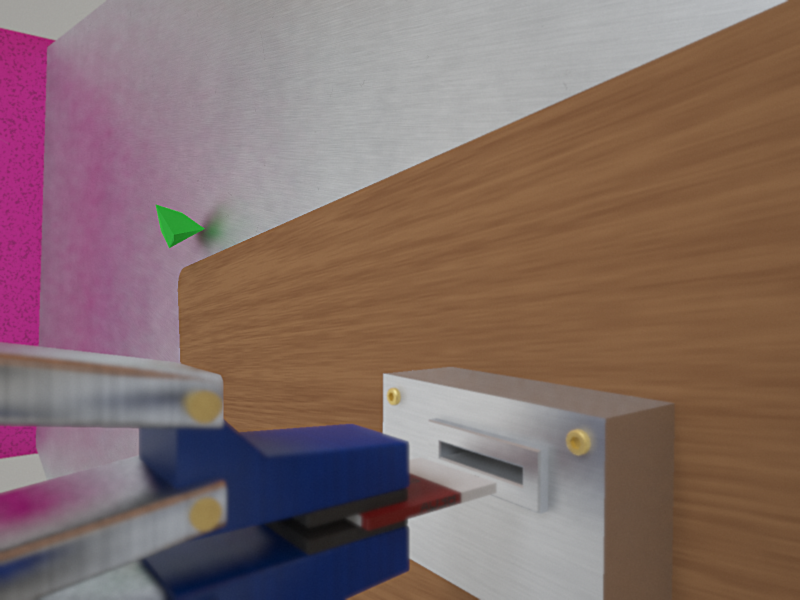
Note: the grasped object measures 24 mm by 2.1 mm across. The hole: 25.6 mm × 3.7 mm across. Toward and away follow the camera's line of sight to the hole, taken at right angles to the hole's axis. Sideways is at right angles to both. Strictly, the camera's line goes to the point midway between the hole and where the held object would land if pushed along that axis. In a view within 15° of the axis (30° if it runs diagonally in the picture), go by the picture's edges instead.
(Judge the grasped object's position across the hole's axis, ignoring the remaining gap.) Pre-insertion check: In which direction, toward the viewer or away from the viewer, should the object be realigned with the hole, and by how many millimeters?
Toward the viewer, 1.1 mm
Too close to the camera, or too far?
Too far.
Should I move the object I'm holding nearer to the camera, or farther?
I should move it nearer.
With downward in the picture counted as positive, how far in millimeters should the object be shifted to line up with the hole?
-1.3 mm
